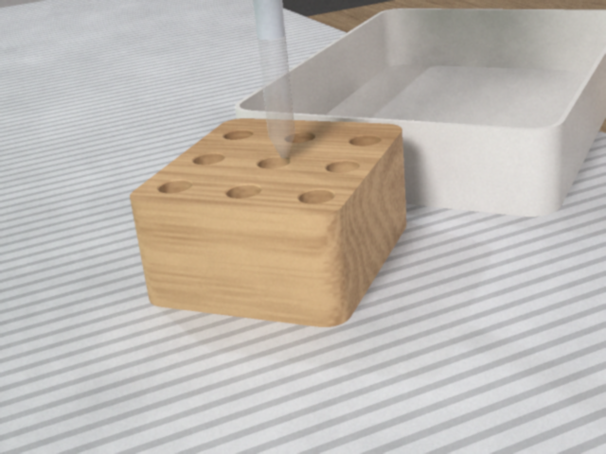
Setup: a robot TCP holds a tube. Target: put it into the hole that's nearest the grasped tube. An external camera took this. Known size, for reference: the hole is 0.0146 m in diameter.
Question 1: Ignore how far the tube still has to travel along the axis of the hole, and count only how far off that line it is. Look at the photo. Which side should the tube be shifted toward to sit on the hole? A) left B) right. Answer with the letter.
A

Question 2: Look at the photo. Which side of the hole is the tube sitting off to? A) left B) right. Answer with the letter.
B
